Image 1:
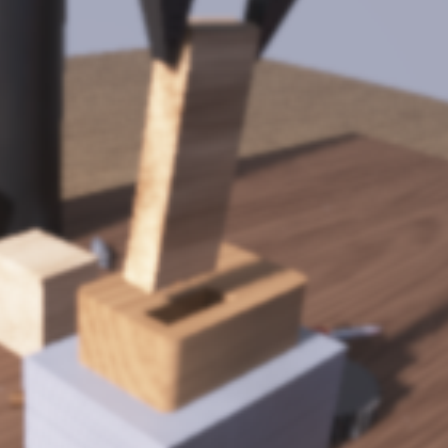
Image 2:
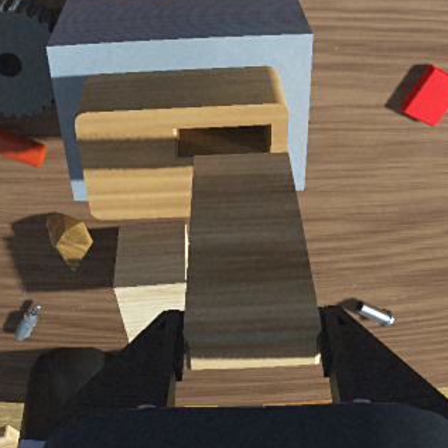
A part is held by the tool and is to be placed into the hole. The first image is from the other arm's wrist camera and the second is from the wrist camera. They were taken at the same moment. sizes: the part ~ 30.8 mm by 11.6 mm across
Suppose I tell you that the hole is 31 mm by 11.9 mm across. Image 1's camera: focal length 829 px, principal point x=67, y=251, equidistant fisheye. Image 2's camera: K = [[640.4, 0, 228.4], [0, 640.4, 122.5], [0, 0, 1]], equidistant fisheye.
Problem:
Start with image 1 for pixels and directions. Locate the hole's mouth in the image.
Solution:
x=188, y=303
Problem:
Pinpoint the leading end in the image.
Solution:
x=171, y=277
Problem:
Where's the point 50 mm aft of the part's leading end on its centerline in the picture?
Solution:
x=196, y=128
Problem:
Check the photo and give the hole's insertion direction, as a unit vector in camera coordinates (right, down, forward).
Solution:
[0.00, 0.92, 0.39]
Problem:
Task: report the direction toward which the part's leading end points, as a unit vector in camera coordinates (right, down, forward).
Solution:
[-0.10, 0.89, 0.43]
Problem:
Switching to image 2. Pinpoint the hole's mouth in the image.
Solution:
x=222, y=143
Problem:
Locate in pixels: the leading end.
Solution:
x=241, y=167
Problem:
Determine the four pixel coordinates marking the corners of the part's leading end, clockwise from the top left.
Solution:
x=197, y=157, x=284, y=153, x=284, y=177, x=199, y=180
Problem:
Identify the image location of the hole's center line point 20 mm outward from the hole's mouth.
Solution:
x=226, y=178
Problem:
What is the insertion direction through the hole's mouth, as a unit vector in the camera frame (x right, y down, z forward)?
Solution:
[-0.06, -0.54, 0.84]
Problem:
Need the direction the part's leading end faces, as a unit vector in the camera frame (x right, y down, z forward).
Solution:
[-0.02, -0.45, 0.89]
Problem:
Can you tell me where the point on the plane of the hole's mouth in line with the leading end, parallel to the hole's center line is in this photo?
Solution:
x=239, y=150
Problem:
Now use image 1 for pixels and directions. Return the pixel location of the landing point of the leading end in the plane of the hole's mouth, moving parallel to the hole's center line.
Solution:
x=169, y=305
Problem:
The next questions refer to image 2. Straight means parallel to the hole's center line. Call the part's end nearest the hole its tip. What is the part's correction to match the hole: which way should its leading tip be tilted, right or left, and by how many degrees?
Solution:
Left, 2 degrees
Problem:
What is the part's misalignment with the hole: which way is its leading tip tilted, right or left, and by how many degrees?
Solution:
Right, 2 degrees
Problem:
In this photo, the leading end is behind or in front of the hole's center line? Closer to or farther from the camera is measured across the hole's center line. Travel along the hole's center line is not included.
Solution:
behind
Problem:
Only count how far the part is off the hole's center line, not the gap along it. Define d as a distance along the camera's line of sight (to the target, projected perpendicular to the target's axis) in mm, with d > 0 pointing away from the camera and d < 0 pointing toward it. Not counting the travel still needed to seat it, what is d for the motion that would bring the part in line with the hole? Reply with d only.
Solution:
-3.6
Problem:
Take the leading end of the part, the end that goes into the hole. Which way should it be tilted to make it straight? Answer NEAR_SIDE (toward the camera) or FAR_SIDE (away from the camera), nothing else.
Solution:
NEAR_SIDE
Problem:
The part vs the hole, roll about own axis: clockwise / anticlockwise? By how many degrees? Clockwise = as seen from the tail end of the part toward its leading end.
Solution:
anticlockwise, 1 deg
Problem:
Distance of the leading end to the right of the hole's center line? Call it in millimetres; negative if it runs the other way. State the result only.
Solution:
5.3
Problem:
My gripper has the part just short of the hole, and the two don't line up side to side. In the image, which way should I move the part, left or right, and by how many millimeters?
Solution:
Left, 5.3 mm
